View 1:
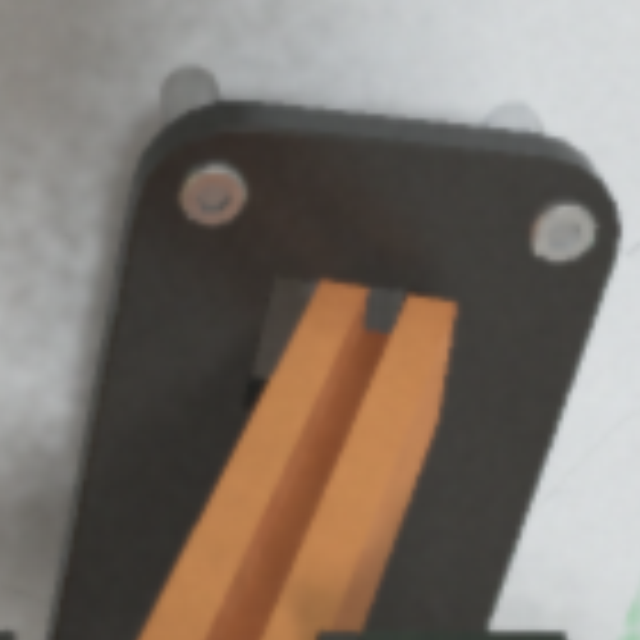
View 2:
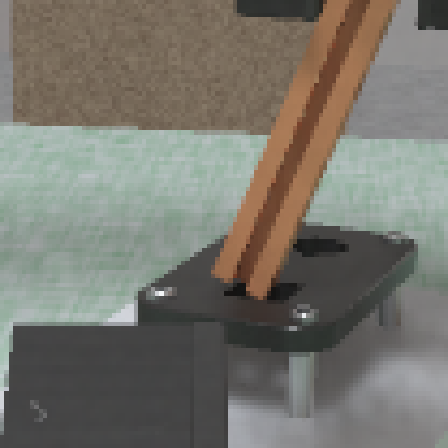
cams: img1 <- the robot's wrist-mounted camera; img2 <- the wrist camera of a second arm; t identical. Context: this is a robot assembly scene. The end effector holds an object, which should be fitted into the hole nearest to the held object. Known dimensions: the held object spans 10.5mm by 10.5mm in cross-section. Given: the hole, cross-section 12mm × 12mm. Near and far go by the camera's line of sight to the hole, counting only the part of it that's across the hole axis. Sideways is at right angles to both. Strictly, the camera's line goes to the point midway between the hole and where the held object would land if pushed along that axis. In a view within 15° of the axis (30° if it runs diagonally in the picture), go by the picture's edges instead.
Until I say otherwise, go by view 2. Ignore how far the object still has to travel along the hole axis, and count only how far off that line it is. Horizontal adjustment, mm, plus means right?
4 mm

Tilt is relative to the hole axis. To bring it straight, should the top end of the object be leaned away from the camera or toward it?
Lean it 7.2 degrees away from the camera.

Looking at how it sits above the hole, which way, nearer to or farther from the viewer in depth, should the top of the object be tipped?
Away from the viewer

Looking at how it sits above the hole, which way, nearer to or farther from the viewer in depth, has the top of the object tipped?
Toward the viewer

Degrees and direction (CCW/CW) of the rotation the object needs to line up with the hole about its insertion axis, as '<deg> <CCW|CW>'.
6.9 CW

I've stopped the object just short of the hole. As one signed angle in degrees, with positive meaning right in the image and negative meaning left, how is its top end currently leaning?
19.9°

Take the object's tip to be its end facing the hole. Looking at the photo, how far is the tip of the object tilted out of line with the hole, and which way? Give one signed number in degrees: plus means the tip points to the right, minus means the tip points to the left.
-19.9°
